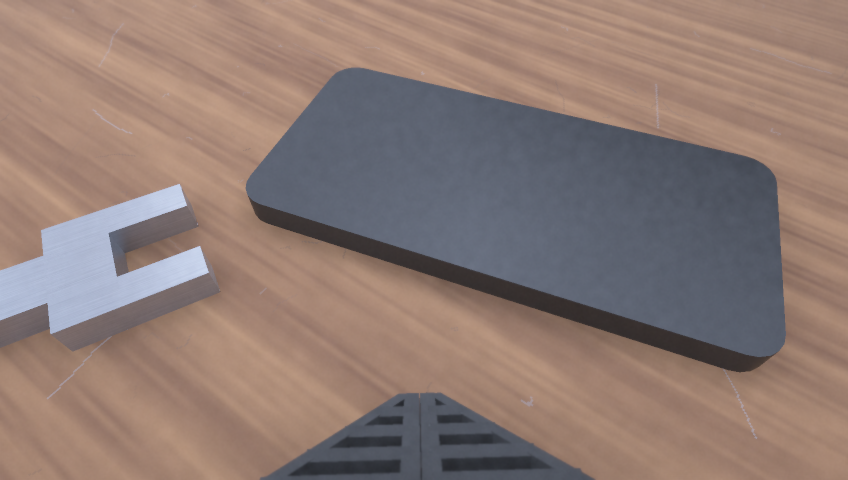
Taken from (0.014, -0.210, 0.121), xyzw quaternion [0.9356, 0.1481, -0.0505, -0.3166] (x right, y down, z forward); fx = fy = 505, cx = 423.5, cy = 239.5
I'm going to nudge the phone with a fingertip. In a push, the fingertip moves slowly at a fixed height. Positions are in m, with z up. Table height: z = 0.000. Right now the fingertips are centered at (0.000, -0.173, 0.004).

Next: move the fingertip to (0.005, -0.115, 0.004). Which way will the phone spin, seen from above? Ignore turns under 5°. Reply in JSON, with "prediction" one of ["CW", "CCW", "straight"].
{"prediction": "straight"}
